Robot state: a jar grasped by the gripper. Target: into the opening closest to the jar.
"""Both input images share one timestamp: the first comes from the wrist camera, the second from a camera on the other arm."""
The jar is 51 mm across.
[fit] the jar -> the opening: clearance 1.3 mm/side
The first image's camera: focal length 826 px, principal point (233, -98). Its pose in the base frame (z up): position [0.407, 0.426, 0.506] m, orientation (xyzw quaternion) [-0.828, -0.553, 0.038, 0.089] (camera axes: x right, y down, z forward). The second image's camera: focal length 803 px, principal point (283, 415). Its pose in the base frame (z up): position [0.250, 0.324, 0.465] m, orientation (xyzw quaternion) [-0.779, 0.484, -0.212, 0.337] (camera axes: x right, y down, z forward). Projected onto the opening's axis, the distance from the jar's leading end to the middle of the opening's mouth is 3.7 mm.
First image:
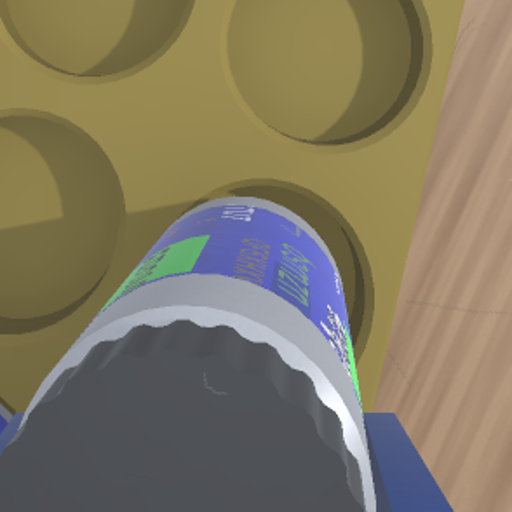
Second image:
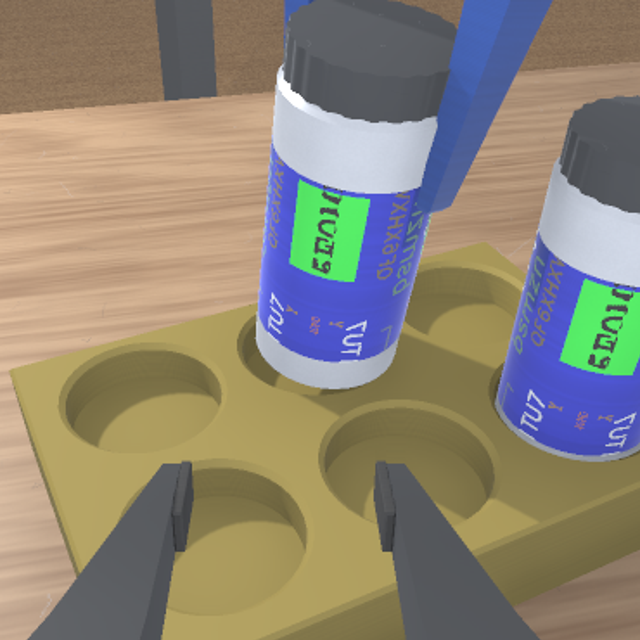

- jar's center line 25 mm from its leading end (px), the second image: (334, 288)
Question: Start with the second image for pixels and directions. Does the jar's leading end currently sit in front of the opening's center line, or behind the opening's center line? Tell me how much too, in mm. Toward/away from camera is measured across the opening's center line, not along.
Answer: in front, 3.6 mm
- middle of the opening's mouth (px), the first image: (261, 296)
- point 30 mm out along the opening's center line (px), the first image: (271, 334)
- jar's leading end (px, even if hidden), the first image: (241, 301)
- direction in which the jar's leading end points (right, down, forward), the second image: [-0.09, 0.66, 0.74]
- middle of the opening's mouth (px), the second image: (314, 343)
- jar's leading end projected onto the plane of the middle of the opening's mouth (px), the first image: (241, 297)
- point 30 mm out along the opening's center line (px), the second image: (317, 274)
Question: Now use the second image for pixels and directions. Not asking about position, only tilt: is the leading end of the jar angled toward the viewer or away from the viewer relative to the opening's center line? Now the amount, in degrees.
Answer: away, 5°
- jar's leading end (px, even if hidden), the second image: (325, 342)
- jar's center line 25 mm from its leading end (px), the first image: (232, 334)
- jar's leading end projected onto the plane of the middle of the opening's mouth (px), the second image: (324, 349)
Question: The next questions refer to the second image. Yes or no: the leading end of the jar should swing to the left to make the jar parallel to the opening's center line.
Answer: no
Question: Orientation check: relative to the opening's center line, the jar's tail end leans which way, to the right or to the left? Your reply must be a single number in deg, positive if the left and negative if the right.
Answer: -5
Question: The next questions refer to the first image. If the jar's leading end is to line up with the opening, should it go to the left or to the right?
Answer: right
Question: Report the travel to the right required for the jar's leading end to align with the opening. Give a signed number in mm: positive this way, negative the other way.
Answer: +5.3
